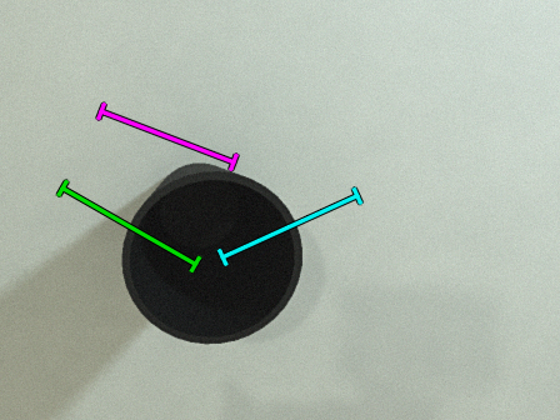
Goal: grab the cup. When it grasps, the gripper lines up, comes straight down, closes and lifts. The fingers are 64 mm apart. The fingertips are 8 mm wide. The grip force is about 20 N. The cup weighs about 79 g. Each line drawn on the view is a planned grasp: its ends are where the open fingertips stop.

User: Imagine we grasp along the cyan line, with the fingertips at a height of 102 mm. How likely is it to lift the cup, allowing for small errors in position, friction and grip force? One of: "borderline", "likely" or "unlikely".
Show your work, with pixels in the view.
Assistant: Open fingertips: (222, 257) and (357, 195)
Way in: clear.
The fingers overlap it by 10 mm from their tips.
Width at the pads: 5 mm
Once gripped, the pads press on it head-on.
Weight: about 79 g
Center of mass: (203, 229), 37 mm horizontally from the middle of where it's gripped
The pads can hold that.
Answer: likely
